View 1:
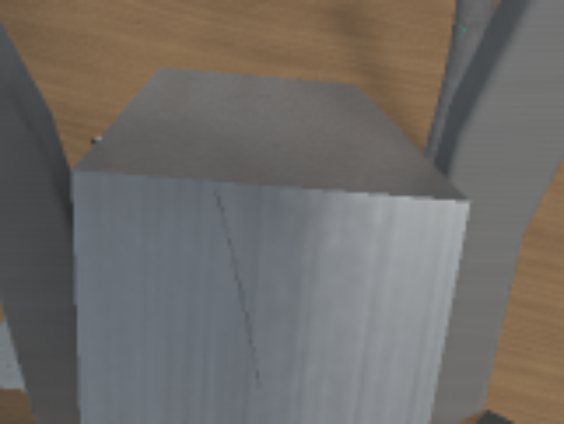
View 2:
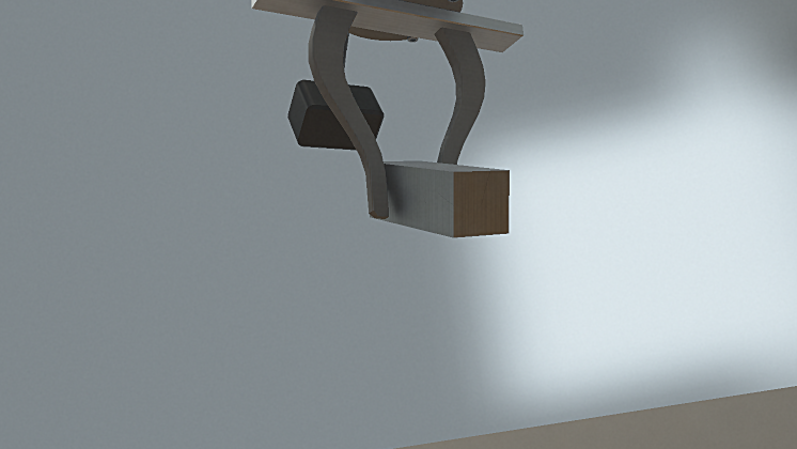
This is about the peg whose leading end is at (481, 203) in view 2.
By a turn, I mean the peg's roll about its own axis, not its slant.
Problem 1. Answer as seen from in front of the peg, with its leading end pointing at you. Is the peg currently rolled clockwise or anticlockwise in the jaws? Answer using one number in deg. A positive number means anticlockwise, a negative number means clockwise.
6
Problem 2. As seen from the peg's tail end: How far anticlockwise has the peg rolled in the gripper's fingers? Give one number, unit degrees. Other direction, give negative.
-6
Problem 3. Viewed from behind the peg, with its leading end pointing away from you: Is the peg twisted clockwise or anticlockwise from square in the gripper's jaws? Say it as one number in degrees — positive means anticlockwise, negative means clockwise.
-6
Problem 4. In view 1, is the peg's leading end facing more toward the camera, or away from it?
Away
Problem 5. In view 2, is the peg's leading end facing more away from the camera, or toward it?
Toward
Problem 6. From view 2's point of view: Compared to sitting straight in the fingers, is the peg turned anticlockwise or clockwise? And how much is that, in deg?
Anticlockwise, 6 deg
